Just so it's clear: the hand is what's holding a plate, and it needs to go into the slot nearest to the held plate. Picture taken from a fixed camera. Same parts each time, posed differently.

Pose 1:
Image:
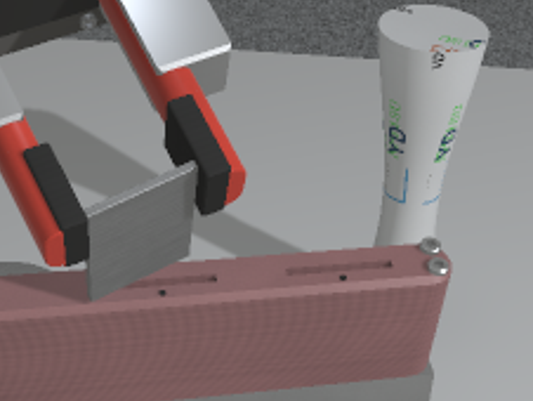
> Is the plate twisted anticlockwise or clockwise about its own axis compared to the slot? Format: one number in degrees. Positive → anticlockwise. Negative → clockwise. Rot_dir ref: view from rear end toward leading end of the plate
23
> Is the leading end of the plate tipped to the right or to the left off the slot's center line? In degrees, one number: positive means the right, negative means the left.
-2
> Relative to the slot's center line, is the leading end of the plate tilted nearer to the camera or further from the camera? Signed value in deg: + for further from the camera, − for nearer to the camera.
16
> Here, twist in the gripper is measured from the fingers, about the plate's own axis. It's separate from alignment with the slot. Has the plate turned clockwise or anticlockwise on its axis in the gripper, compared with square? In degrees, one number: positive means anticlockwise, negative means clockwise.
5
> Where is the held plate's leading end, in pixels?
(138, 275)
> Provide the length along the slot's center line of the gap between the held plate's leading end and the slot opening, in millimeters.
3.3 mm

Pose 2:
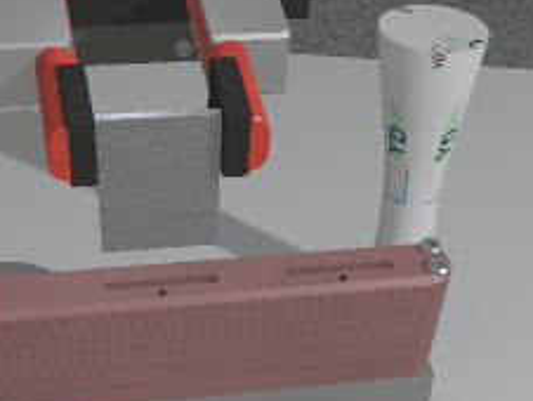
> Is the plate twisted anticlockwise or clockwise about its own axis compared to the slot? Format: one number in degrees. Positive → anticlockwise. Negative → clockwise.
0
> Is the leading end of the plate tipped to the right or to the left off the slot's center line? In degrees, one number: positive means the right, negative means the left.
0
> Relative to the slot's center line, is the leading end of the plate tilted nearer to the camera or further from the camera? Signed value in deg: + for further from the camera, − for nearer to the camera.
0
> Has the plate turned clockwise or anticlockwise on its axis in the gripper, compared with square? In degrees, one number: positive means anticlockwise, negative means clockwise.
0
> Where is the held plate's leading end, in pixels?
(159, 246)
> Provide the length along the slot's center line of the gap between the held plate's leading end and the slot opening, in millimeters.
13.1 mm

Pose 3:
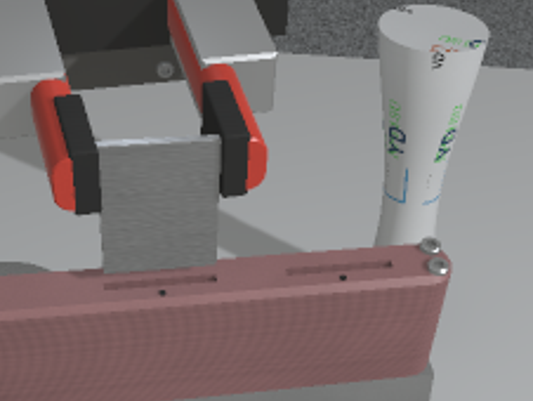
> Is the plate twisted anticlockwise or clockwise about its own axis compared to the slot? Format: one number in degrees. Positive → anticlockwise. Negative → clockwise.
0
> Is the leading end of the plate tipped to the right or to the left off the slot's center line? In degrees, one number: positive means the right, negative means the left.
0
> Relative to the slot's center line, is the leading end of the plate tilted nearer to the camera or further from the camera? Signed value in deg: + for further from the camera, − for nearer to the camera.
0
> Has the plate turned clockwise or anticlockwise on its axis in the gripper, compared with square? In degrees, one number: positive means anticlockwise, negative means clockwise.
-4
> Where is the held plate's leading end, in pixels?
(160, 267)
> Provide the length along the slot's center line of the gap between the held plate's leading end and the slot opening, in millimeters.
5.6 mm

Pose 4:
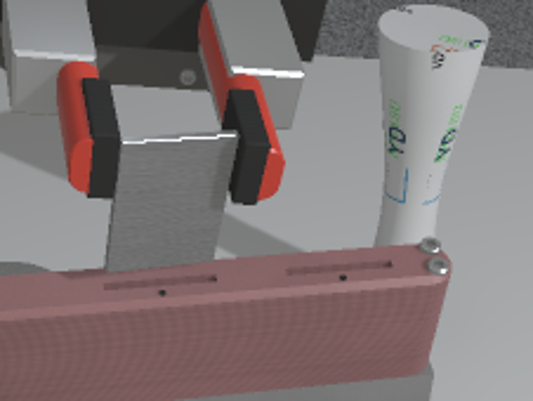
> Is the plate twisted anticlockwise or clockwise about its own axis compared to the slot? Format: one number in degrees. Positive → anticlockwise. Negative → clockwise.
11
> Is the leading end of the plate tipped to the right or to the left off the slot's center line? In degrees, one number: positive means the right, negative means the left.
-8
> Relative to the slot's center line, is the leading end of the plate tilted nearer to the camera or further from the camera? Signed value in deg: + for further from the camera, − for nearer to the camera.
-2
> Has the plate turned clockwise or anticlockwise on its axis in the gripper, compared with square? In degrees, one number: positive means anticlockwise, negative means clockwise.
11
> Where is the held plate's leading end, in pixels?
(159, 264)
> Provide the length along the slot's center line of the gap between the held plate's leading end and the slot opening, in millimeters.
6.5 mm

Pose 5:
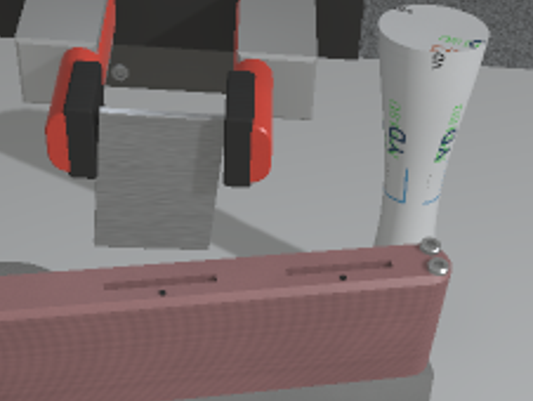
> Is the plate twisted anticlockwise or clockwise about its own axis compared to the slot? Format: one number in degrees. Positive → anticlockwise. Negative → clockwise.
-3
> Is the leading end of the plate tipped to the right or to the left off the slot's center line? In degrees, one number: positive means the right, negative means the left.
-5
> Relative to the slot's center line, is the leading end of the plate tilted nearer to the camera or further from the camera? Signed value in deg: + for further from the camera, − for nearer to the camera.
-1
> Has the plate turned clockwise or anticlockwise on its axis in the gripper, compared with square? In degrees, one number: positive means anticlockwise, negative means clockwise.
8
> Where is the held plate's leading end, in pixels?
(151, 246)
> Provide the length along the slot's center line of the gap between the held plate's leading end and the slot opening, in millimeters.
12.0 mm

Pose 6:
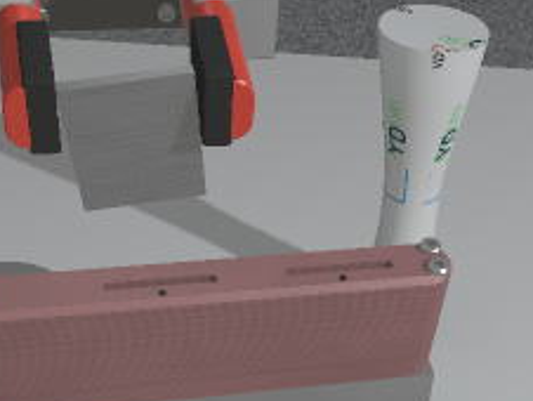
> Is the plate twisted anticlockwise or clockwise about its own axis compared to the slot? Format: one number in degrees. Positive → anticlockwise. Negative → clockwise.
-1
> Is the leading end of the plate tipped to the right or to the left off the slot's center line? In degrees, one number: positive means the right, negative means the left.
5
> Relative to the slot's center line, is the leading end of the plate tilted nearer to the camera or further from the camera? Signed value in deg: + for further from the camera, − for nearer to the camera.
11
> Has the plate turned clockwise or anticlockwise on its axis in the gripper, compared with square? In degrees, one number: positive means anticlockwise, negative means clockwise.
1
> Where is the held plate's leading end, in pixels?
(145, 200)
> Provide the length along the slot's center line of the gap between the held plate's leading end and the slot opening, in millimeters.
33.0 mm

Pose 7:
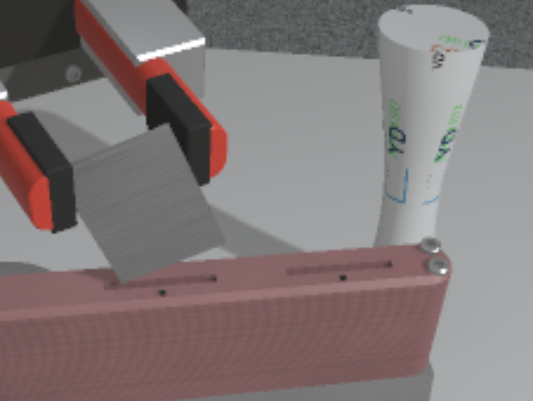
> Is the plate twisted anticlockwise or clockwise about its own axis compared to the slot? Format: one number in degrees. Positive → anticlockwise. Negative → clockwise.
1
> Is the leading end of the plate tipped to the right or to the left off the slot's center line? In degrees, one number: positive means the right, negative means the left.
21
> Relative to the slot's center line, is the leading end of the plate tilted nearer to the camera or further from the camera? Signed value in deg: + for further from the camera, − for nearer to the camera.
4
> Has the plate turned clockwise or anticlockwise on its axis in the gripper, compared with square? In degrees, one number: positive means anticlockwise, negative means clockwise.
-19
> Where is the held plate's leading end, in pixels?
(173, 261)
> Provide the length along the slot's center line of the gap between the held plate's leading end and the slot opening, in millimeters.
6.8 mm

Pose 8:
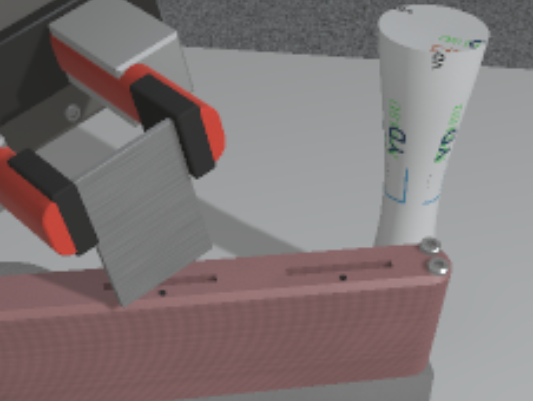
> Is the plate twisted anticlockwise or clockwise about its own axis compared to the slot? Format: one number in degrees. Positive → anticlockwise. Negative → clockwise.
27
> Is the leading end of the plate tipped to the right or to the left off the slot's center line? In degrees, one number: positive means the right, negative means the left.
15
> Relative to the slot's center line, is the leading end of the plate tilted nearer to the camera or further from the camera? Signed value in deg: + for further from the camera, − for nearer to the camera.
-3
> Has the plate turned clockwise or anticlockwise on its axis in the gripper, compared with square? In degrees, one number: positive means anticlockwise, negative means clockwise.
0
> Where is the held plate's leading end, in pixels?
(166, 276)
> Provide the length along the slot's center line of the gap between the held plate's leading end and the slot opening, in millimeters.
3.8 mm
